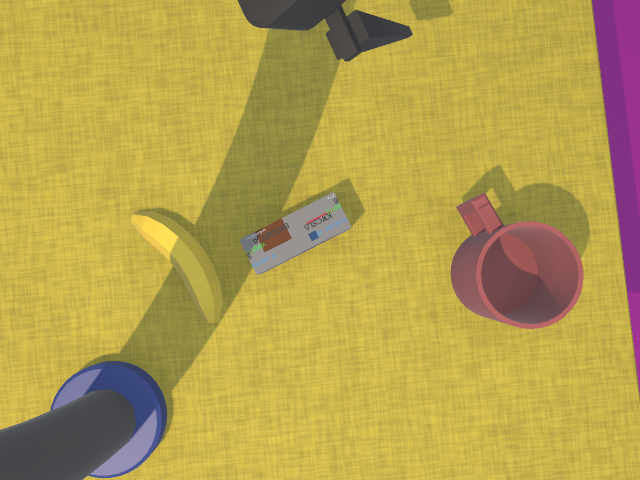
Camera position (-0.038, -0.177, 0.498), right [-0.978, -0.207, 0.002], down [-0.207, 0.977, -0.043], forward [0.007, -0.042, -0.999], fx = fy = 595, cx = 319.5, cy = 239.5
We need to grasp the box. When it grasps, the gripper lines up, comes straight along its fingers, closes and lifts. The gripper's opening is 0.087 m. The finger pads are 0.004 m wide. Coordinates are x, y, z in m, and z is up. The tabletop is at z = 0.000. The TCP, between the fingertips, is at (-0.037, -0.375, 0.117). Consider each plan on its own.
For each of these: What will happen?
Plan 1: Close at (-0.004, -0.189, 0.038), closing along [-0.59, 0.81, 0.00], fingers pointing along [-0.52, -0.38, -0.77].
The fingers miss it, and close on air.
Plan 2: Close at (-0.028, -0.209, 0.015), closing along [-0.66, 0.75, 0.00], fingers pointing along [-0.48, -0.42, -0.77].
It's held firmly, and lifts cleanly.
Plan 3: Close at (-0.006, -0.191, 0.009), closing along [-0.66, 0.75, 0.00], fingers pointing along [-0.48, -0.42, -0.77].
It's held firmly, and lifts cleanly.
